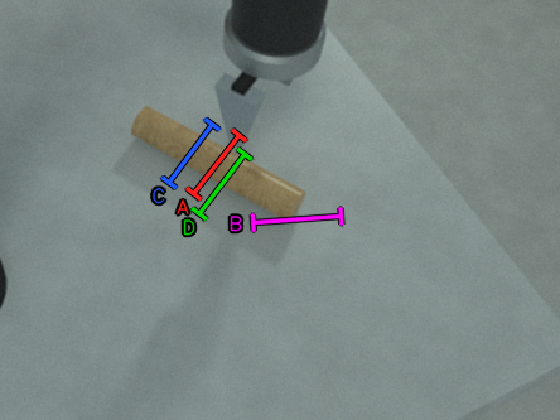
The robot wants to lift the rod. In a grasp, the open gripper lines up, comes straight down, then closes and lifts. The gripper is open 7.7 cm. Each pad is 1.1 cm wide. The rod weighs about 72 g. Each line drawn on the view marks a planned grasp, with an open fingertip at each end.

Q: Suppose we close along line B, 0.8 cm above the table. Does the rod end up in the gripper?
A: No.
